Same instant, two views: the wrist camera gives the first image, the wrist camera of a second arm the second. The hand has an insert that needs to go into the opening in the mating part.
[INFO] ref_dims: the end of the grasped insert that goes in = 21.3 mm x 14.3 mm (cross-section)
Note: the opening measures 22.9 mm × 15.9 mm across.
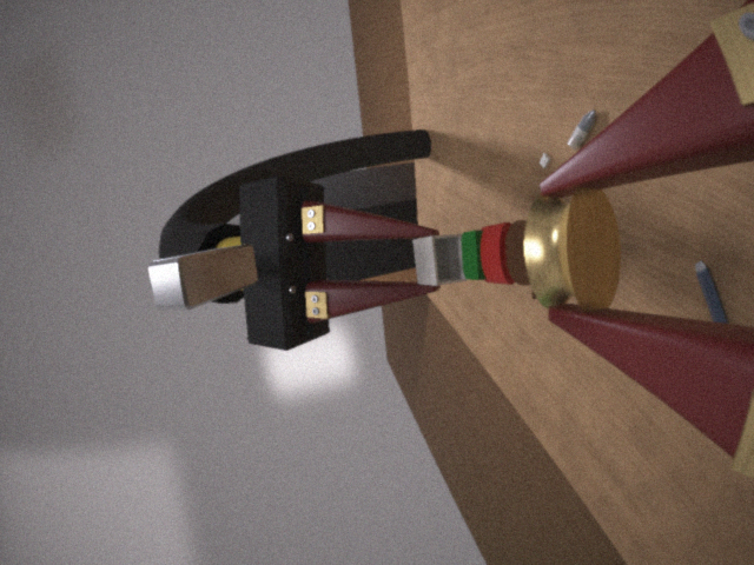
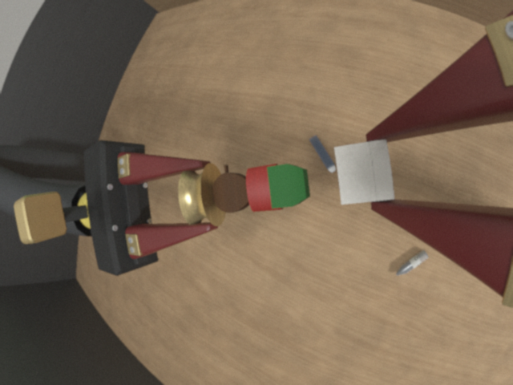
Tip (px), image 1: (470, 255)
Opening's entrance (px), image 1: (449, 259)
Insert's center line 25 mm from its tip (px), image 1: (500, 253)
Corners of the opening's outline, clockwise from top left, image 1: (434, 238), (460, 236), (464, 278), (438, 282)
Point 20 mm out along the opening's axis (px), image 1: (470, 257)
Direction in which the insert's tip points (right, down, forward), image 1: [-0.24, -0.04, 0.97]
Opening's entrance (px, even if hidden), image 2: (341, 176)
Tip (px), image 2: (306, 183)
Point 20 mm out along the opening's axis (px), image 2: (302, 181)
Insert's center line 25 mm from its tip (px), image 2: (262, 188)
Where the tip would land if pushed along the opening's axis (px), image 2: (341, 178)
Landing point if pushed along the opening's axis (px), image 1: (451, 256)

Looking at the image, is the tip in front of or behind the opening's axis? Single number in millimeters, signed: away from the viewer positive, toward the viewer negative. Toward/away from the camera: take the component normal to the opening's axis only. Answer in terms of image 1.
+1.2

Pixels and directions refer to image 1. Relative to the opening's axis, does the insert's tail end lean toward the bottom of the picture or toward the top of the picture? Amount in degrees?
0 degrees

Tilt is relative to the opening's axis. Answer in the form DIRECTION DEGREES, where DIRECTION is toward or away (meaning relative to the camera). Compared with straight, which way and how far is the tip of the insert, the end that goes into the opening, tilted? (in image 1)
away 4

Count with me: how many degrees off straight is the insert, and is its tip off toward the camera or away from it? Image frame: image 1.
4 degrees, away from the camera.

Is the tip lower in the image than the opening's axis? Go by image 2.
Yes
